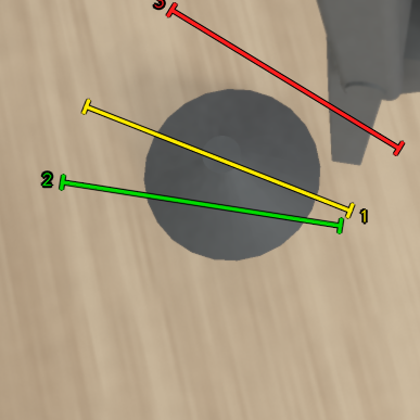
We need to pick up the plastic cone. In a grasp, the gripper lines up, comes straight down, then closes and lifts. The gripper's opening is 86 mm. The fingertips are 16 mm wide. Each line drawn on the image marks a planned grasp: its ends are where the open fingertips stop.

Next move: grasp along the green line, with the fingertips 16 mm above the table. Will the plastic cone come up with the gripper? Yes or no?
No
